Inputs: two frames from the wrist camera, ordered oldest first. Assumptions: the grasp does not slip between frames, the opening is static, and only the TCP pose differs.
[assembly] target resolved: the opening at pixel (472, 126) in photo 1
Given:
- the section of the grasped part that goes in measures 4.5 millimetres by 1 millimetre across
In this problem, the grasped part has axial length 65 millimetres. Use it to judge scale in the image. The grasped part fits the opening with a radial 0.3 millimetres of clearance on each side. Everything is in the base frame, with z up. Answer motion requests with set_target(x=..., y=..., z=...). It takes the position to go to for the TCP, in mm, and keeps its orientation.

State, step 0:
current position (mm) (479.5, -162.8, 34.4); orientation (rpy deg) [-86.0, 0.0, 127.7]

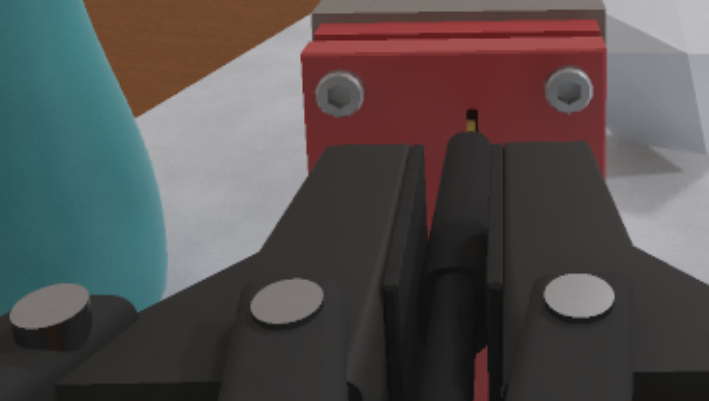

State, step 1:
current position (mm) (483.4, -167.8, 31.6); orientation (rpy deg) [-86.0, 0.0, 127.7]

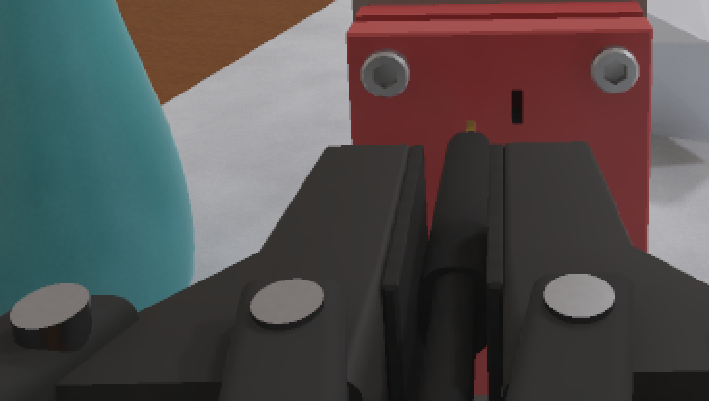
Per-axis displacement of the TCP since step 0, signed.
(3.9, -5.0, -2.8)
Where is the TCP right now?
(483.4, -167.8, 31.6)
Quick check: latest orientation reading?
[-86.0, 0.0, 127.7]
